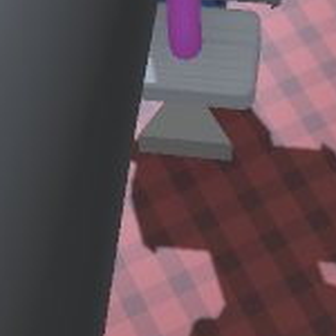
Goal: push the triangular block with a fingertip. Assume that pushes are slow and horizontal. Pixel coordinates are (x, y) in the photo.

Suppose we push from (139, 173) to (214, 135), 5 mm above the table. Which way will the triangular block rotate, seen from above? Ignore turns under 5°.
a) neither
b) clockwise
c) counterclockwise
c
